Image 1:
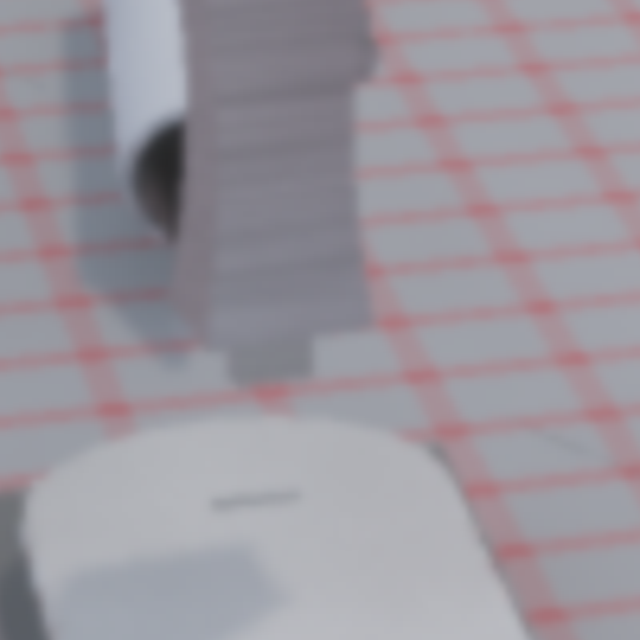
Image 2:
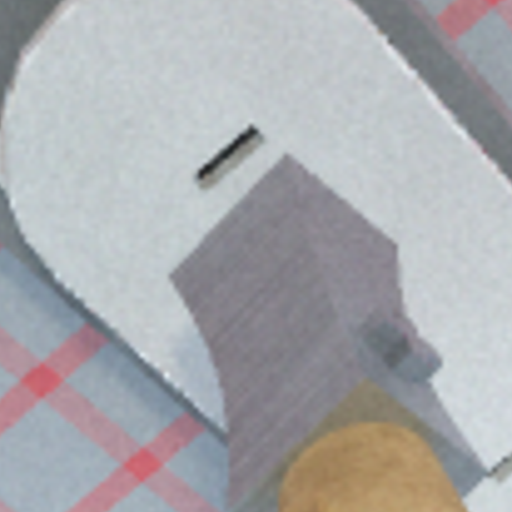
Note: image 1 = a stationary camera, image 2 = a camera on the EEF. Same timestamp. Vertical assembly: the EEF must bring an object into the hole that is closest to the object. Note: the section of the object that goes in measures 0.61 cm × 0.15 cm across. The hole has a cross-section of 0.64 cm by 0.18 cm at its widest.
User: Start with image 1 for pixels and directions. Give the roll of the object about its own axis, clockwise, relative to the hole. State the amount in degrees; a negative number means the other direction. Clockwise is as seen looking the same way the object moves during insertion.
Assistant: -6

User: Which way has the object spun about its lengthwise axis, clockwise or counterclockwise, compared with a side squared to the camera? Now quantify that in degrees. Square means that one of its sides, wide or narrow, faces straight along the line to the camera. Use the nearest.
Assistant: Hard to tell from this view: somewhere between 2 degrees clockwise and 34 degrees counterclockwise. A closer look or another angle would help.

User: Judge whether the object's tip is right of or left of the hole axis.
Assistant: Right

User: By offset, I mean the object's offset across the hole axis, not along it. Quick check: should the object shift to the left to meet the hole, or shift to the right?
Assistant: It should shift to the left.

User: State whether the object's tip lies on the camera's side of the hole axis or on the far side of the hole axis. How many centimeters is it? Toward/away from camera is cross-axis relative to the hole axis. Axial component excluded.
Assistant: Camera's side, 0.13 cm

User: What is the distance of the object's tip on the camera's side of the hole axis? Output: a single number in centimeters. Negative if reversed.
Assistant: 0.13
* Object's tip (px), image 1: (272, 380)
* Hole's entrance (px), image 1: (255, 500)
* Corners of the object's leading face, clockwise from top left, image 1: (228, 383), (309, 371), (315, 378), (233, 390)
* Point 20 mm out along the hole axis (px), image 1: (253, 251)
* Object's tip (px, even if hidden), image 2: (272, 225)
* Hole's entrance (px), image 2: (228, 159)
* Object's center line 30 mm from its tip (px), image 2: (345, 448)
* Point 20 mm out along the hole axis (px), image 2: (270, 290)
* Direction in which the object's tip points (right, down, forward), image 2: [-0.21, -0.65, 0.73]
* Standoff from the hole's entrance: 1.01 cm
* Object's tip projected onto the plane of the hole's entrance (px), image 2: (251, 162)
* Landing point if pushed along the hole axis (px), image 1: (272, 505)
